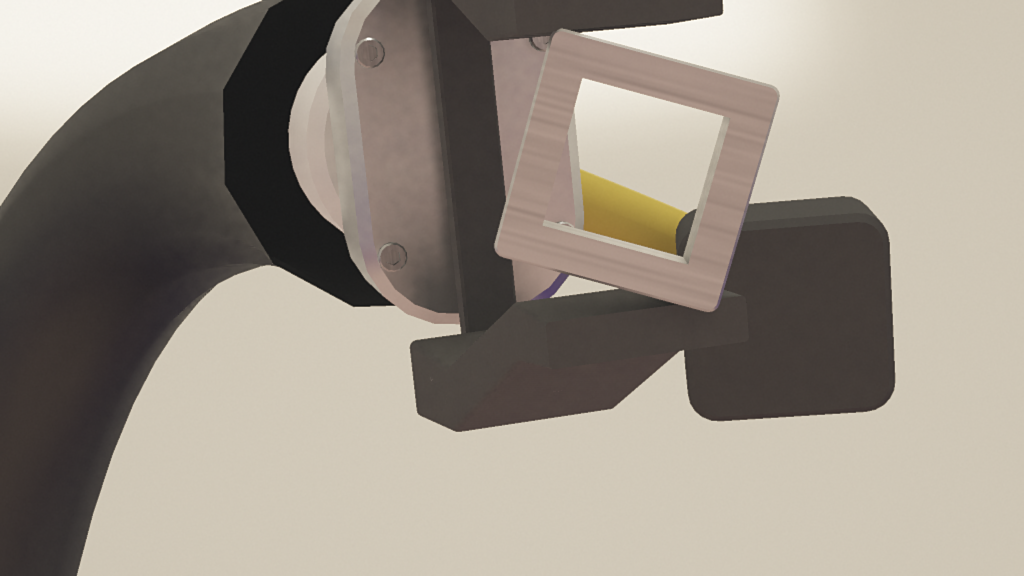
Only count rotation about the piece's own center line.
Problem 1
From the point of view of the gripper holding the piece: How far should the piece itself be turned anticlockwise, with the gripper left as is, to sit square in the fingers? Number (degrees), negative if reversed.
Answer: -21
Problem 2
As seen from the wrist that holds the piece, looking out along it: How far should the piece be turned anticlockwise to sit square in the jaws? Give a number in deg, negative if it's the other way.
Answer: -21
